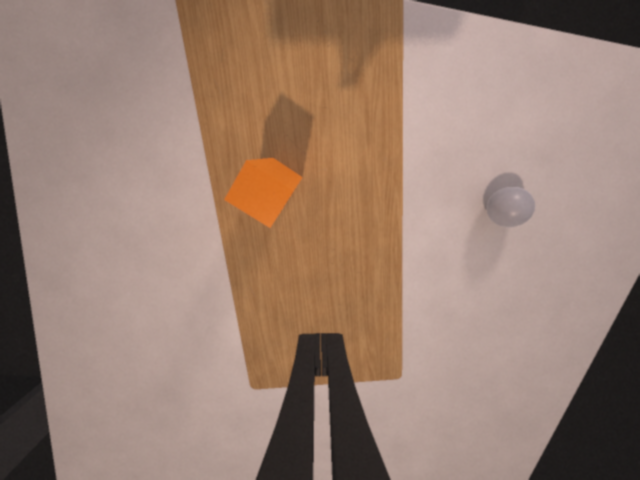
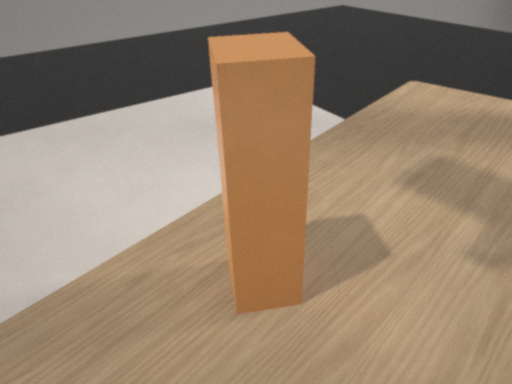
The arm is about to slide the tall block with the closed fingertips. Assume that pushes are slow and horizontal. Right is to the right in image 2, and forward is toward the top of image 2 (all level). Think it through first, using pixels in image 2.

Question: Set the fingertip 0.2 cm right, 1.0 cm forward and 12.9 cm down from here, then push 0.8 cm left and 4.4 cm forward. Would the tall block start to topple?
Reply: Center of mass: (260, 185)
Path: (283, 126) to (256, 78)
The push is 11.0 cm up, and the edge of the base is 1.9 cm past the center of mass.
Tipping takes table friction over about 0.2, and most tables have more.
Answer: Yes.
